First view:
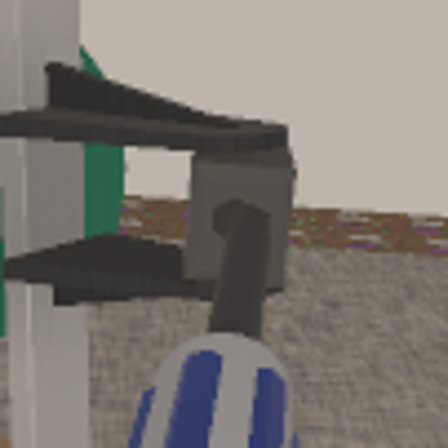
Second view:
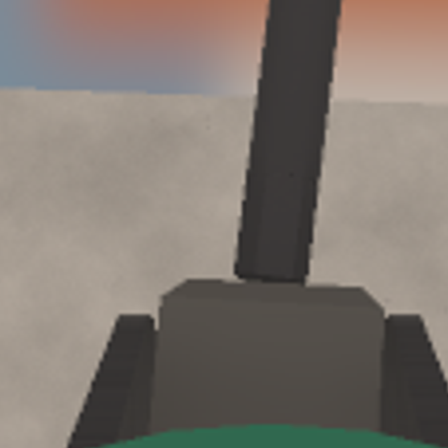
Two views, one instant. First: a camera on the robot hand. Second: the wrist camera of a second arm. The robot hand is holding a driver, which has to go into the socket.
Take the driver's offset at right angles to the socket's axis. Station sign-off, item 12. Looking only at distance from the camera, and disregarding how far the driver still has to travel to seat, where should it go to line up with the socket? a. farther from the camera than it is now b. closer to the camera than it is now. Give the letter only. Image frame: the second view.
b
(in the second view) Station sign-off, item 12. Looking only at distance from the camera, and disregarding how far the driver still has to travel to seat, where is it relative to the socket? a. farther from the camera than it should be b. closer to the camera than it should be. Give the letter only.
a
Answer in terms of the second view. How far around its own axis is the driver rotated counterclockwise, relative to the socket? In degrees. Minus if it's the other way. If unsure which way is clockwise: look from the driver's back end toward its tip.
10.7
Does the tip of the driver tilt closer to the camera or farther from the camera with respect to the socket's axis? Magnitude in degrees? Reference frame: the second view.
5.1° farther
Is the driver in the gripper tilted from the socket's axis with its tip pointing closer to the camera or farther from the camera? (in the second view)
Farther
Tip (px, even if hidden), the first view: [251, 224]
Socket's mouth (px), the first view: [233, 220]
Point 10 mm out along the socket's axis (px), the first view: [235, 237]
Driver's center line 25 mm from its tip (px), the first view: [242, 279]
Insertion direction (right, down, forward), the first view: [-0.01, -0.38, 0.93]
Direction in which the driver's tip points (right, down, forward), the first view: [0.08, -0.43, 0.90]
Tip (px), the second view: [269, 282]
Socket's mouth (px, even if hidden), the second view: [265, 290]
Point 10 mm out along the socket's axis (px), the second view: [272, 185]
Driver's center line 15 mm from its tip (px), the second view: [289, 128]
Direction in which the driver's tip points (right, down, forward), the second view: [-0.12, 0.98, -0.12]
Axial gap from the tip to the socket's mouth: 1 mm
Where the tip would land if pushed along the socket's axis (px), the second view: [269, 294]
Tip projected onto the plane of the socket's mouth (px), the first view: [251, 222]
